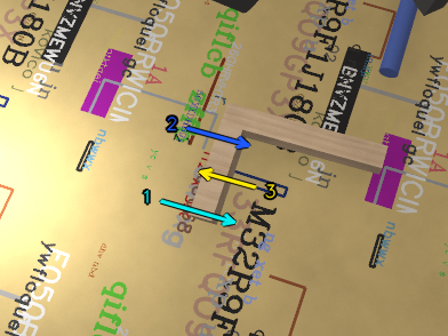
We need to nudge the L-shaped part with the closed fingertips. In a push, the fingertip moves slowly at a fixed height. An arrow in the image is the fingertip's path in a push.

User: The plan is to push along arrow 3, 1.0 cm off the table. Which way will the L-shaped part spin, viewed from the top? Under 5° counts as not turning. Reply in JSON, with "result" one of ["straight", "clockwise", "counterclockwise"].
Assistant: {"result": "clockwise"}
